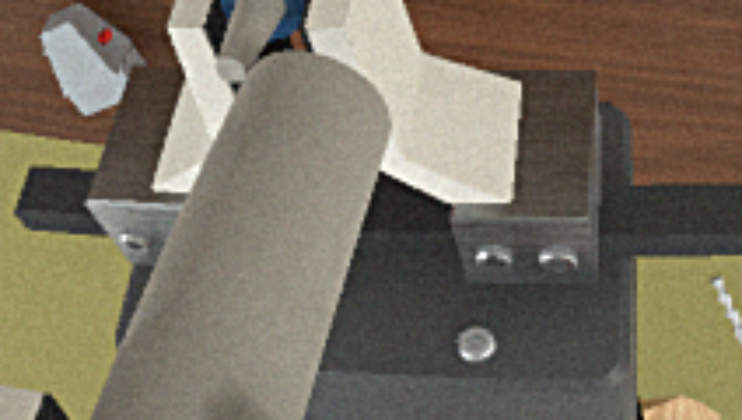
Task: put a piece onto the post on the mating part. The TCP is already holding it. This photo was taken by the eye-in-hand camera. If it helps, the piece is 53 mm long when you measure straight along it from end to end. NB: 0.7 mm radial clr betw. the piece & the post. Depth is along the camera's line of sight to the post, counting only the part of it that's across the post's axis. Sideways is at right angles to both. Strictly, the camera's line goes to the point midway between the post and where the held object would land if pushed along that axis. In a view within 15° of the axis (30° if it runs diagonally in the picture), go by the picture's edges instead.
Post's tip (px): [230, 70]
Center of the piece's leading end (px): [316, 109]
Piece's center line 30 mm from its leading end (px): [217, 365]
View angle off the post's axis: 44°
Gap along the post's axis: 0.6 mm
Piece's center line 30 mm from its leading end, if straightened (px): [234, 362]
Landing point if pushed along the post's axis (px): [318, 105]
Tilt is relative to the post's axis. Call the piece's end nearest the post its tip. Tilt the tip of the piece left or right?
Left
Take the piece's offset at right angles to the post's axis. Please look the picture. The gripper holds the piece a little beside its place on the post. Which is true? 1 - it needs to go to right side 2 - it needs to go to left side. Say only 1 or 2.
2
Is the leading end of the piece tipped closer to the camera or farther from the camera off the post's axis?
Closer
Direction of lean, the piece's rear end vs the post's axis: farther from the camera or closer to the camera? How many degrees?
Farther, 3°
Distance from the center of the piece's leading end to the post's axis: 9.3 mm
